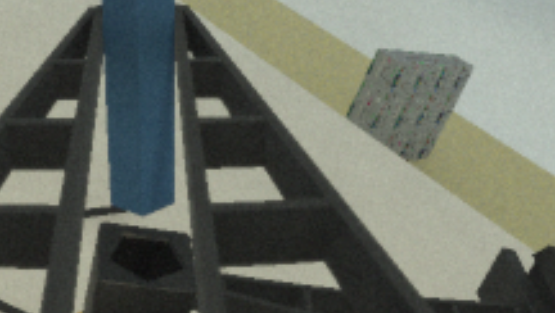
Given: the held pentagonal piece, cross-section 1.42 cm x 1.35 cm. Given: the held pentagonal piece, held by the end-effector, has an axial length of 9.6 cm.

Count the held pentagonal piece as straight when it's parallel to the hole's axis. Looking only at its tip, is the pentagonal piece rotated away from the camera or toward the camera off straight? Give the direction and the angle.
Away from the camera, 3°

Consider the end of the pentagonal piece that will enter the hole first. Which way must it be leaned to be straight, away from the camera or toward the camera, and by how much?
Toward the camera, 3°

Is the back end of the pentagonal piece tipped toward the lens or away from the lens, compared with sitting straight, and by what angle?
Toward the lens, 3°

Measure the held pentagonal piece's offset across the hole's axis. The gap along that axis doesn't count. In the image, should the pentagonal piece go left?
No

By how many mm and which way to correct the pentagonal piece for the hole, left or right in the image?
3.7 mm right

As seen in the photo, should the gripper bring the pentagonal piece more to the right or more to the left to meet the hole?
It should bring it more to the right.

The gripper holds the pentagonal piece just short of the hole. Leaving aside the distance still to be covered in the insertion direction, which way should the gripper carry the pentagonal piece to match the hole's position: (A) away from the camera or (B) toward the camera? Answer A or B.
B

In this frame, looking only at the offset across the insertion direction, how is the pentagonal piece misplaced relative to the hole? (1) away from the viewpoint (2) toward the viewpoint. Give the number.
1

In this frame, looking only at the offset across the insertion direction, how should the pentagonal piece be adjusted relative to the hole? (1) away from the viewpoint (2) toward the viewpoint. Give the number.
2

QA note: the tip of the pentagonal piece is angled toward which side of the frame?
Right
